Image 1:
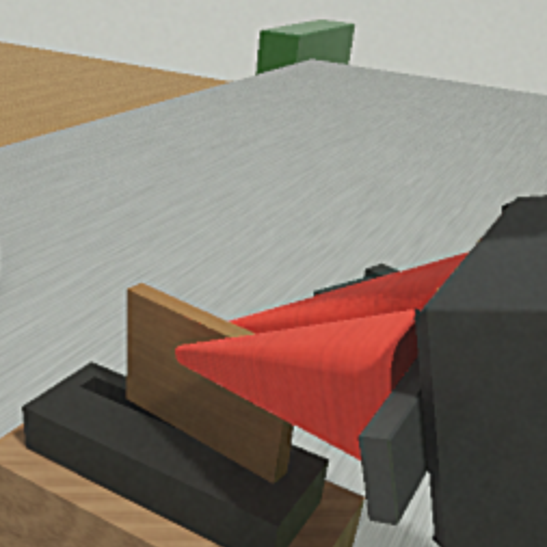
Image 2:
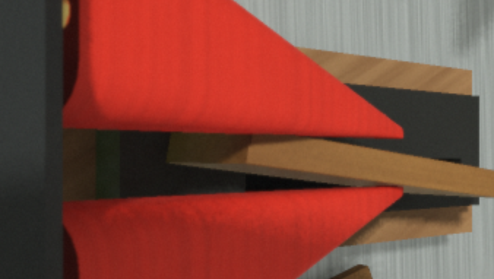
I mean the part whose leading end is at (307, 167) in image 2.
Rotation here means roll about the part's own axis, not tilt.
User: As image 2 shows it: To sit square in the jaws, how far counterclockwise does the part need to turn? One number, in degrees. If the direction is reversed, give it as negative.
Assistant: +9

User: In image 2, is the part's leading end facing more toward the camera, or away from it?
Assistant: away

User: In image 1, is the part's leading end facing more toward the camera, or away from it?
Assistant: away
